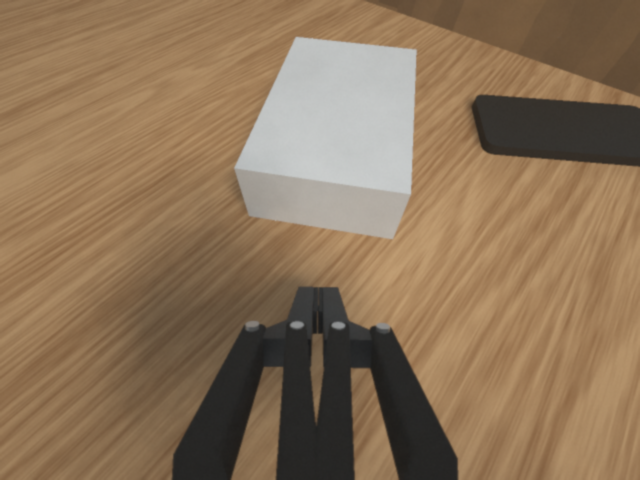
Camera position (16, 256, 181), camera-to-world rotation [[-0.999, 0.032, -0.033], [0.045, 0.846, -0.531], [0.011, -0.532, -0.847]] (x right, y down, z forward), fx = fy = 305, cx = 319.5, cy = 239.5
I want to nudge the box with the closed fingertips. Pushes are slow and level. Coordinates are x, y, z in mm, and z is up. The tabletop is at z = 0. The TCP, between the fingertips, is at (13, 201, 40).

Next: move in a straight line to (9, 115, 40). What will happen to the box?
It slides along with almost no turn.

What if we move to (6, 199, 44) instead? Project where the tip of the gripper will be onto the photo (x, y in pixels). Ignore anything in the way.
(332, 288)

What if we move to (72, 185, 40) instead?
(200, 272)

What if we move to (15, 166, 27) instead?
(312, 249)

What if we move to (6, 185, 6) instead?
(327, 293)

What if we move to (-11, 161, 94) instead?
(374, 152)

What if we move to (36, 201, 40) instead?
(270, 298)

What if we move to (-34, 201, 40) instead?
(413, 292)
